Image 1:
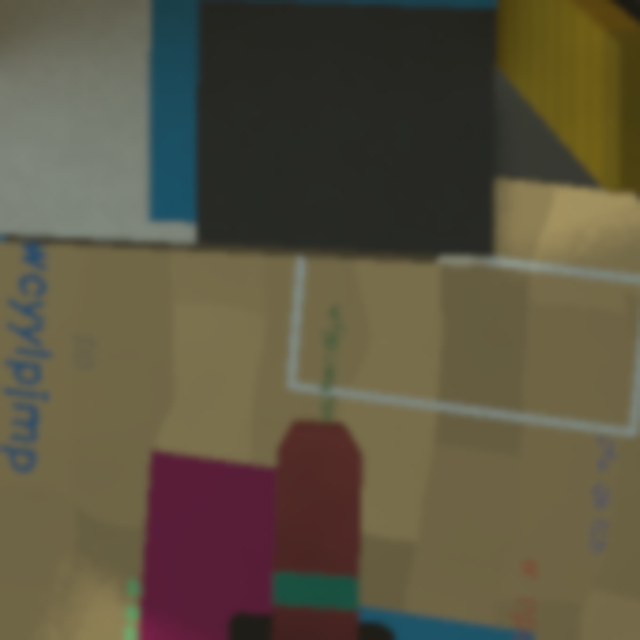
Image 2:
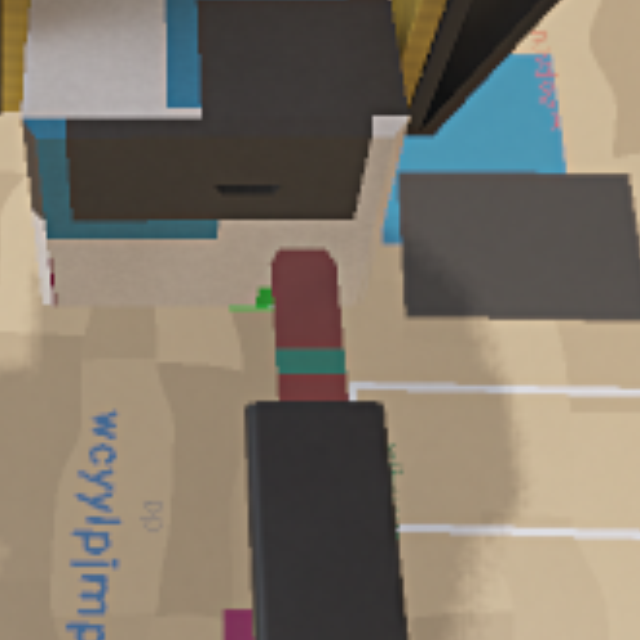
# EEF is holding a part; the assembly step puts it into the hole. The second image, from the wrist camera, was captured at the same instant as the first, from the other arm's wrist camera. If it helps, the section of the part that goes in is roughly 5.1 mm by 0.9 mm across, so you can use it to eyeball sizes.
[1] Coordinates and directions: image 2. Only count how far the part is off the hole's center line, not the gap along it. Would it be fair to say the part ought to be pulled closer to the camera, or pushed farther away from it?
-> pushed

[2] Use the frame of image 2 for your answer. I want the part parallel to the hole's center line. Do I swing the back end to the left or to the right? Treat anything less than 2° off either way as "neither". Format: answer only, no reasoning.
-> neither

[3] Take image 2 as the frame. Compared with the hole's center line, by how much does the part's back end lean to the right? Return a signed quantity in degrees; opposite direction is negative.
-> -1

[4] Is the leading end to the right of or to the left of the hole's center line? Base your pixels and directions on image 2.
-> right

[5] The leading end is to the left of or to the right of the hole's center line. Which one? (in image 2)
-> right

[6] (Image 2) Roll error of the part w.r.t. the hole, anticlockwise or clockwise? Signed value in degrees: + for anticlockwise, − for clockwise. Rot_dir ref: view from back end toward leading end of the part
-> 0

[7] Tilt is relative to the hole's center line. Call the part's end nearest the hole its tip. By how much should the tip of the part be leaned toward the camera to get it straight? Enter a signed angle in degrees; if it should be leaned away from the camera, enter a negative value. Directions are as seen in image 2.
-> -4°

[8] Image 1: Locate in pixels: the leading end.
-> (319,425)

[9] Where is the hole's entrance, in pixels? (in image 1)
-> (255,192)

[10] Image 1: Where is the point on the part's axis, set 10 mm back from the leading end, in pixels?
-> (315,583)

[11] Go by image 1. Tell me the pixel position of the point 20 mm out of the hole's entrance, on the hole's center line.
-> (252,508)

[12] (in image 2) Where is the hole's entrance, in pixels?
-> (247,189)

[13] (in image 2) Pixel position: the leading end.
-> (301,251)

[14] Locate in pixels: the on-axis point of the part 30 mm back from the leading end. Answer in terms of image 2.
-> (329,631)

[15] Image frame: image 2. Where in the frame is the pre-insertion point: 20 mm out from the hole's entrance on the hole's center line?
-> (260,389)

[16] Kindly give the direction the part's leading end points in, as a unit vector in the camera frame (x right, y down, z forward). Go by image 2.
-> [0.00, -0.86, 0.50]

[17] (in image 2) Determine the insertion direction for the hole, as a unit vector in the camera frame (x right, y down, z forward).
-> [0.00, -0.82, 0.57]

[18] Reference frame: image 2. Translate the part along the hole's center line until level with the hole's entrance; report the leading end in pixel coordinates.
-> (292,148)

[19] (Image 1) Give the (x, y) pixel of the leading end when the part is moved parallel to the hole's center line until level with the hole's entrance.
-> (320,244)

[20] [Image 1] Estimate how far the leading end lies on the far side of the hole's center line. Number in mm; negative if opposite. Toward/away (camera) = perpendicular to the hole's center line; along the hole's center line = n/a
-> -5
